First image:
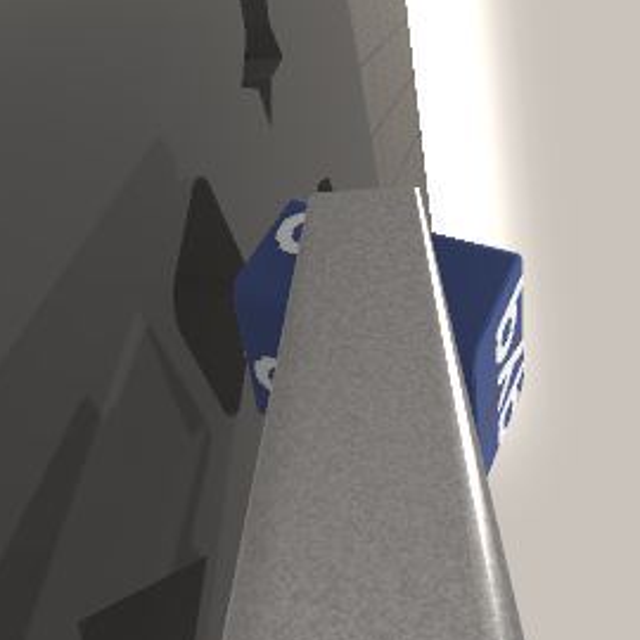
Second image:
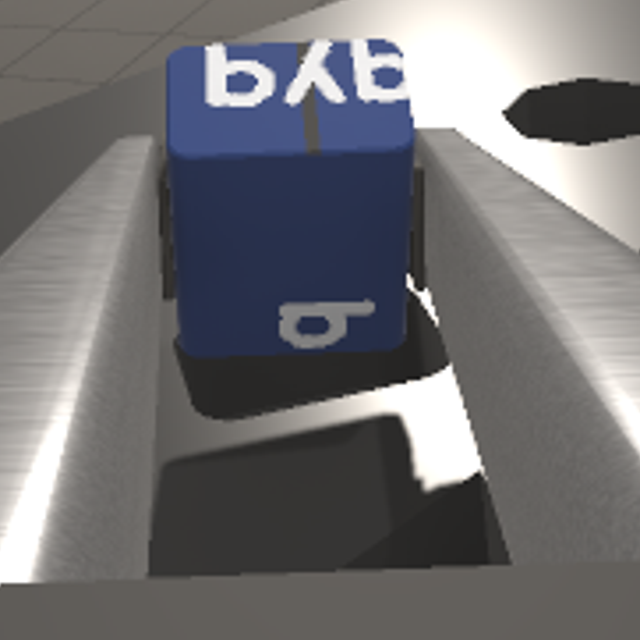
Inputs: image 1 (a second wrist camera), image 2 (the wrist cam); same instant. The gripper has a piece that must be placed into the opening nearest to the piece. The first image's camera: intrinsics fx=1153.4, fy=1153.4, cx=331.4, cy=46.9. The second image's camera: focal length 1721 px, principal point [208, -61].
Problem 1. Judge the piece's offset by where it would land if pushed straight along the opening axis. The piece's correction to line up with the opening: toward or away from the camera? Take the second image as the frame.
Away
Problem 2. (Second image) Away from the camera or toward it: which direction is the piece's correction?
Away from the camera.
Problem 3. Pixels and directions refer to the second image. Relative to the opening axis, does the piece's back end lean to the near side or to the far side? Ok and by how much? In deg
near side, 19 degrees
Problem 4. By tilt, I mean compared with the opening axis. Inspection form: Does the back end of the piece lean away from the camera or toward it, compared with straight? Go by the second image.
The back end leans 19° toward the camera.
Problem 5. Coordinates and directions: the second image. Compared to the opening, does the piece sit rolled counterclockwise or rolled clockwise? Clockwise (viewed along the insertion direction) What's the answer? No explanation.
clockwise
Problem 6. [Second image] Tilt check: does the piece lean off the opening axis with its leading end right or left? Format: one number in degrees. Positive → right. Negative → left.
-5
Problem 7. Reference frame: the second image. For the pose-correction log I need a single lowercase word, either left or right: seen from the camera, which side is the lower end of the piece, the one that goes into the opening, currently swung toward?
left
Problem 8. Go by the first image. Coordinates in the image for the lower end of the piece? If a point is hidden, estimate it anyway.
[276, 306]
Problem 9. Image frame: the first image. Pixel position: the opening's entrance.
[217, 298]
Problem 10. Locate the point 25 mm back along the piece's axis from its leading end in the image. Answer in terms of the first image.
[480, 365]
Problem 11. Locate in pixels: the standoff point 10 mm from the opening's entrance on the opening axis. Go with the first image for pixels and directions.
[297, 294]
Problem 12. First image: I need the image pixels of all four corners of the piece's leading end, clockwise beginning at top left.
[295, 189], [316, 324], [258, 421], [228, 285]
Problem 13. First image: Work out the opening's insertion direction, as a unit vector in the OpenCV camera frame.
[-0.98, 0.09, 0.20]
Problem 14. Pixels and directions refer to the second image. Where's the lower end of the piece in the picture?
[288, 295]
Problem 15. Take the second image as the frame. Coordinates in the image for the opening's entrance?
[309, 347]
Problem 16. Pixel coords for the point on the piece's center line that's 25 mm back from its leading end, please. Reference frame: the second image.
[287, 114]
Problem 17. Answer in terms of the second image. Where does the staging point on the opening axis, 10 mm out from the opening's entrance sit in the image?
[299, 264]
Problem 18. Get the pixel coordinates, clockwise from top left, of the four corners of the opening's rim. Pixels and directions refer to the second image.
[166, 327], [406, 276], [465, 369], [199, 428]
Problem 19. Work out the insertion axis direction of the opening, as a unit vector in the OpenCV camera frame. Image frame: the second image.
[0.13, 0.95, 0.30]
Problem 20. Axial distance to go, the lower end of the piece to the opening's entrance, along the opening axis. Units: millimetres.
8.2 mm
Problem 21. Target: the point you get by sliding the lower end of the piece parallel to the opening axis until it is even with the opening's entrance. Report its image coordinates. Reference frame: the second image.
[298, 365]
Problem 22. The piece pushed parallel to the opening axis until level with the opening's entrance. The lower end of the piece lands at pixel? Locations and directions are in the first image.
[209, 309]
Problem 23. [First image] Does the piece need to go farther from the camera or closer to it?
Farther from the camera, by 3.2 mm.
